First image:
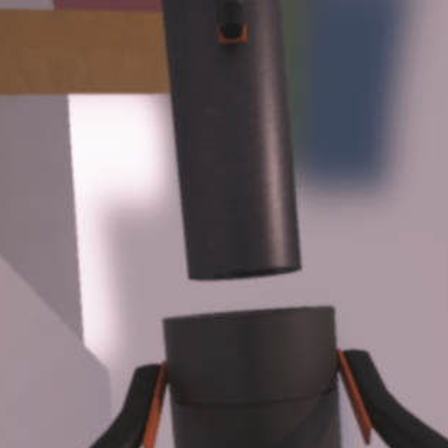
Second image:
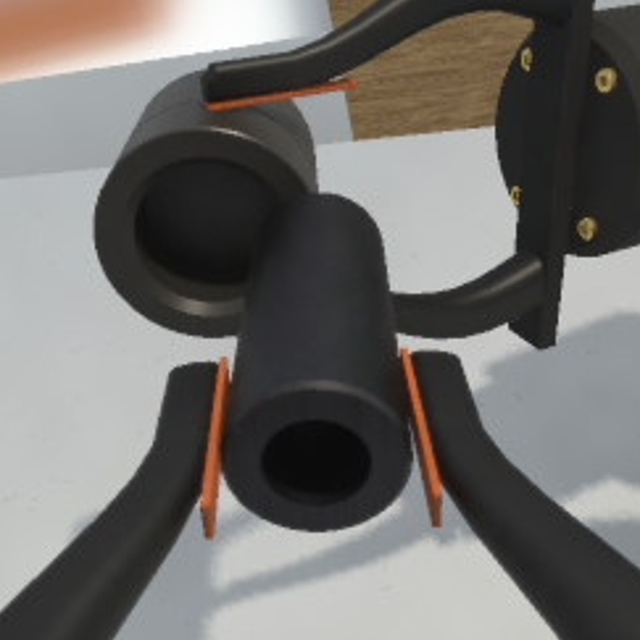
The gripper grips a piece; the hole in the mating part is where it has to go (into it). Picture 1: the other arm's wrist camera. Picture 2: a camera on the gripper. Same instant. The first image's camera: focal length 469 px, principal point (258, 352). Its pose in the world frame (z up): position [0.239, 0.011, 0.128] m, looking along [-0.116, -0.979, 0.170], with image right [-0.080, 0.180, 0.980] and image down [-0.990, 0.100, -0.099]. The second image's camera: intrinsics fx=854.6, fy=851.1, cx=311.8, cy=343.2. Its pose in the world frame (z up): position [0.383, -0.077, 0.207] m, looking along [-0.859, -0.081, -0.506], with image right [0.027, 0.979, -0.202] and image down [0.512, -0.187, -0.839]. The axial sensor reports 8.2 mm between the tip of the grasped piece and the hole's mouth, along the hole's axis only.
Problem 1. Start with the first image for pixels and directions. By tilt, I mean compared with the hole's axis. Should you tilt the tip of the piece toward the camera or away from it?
away

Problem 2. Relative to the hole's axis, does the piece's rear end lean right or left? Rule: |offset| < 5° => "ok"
ok

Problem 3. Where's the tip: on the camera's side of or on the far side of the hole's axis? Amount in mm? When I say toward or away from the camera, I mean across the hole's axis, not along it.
camera's side, 20 mm
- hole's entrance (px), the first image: (248, 311)
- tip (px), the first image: (245, 274)
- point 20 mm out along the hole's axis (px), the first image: (242, 230)
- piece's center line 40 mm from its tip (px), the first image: (227, 72)
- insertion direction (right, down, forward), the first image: [0.07, 0.99, 0.11]
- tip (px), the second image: (318, 253)
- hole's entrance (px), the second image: (208, 240)
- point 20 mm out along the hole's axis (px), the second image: (198, 288)
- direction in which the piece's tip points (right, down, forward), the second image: [0.01, -0.52, 0.86]
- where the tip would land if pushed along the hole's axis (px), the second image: (317, 235)
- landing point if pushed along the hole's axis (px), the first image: (248, 314)

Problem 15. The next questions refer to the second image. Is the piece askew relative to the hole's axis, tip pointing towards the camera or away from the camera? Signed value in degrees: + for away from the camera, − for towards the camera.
-1

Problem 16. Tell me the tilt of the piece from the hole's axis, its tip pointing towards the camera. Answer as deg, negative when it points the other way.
1
